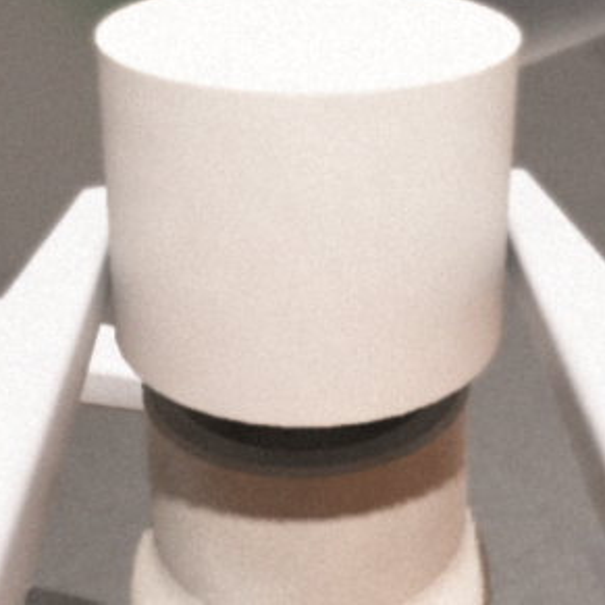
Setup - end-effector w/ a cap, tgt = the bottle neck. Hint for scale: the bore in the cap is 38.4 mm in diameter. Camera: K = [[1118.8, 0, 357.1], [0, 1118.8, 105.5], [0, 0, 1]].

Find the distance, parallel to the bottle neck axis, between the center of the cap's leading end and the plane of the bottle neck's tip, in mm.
10.7 mm

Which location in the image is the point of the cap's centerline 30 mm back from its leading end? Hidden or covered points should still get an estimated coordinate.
x=309, y=46

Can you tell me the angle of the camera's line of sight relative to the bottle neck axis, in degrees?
57 deg

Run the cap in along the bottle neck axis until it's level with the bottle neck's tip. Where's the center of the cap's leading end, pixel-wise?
x=311, y=400

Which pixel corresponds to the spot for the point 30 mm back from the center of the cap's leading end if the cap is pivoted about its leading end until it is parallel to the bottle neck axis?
x=303, y=47

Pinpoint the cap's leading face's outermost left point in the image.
x=116, y=318

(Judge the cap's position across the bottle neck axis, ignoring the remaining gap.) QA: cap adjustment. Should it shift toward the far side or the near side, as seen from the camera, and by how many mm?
Far side, 6.6 mm

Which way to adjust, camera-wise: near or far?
Far.

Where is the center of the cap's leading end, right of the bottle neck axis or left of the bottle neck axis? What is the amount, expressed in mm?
right, 0.4 mm

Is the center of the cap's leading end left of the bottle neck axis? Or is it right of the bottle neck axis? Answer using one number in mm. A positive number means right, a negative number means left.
0.4

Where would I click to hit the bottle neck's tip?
x=306, y=367

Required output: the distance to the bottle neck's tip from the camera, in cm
13.4 cm

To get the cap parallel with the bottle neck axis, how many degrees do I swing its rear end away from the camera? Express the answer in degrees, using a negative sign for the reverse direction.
-1

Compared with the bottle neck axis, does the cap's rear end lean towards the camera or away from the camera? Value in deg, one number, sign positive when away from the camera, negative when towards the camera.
1

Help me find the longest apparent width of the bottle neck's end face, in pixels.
315 px

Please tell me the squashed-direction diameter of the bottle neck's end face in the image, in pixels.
176 px

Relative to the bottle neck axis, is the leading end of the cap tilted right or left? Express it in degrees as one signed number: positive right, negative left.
-1

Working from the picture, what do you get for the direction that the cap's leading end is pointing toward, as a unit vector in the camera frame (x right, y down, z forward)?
[-0.01, 0.95, 0.32]
